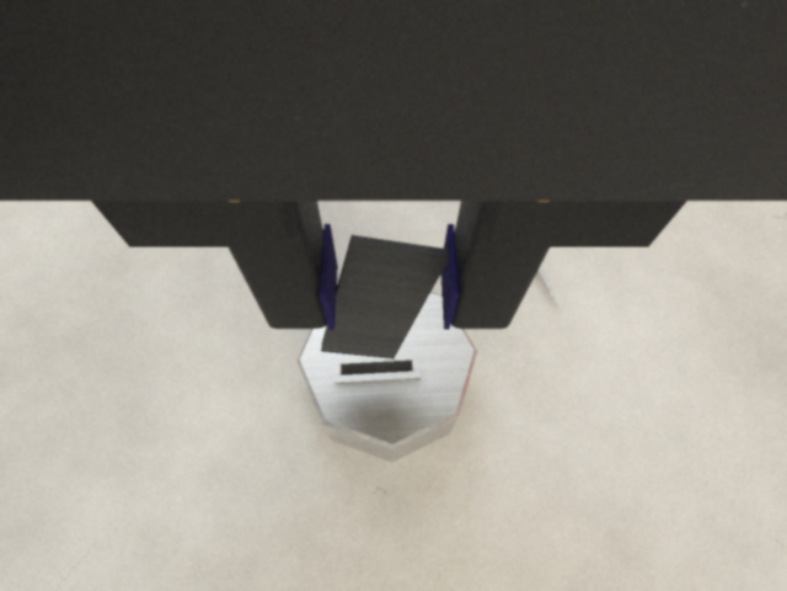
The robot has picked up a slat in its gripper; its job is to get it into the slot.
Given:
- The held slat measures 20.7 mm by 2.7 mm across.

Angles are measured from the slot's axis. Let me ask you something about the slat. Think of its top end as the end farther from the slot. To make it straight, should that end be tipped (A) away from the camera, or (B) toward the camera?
B
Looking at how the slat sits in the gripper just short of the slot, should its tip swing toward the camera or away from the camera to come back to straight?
Its tip should swing 5° away from the camera.
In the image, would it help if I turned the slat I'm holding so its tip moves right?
Yes
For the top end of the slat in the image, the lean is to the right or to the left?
right
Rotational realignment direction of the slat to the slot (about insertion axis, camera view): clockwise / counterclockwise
counterclockwise
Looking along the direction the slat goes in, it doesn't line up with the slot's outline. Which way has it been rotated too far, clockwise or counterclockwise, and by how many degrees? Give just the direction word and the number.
clockwise 3
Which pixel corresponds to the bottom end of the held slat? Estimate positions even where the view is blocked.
(357, 351)
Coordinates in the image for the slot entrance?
(376, 367)
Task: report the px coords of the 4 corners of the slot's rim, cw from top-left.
(341, 363), (411, 359), (412, 371), (341, 374)
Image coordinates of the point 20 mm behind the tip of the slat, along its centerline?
(372, 314)
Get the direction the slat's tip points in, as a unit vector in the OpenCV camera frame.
[-0.24, 0.55, 0.80]
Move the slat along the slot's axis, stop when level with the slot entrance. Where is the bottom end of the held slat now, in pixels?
(360, 367)
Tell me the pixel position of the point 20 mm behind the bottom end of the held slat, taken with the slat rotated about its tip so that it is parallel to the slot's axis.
(353, 322)
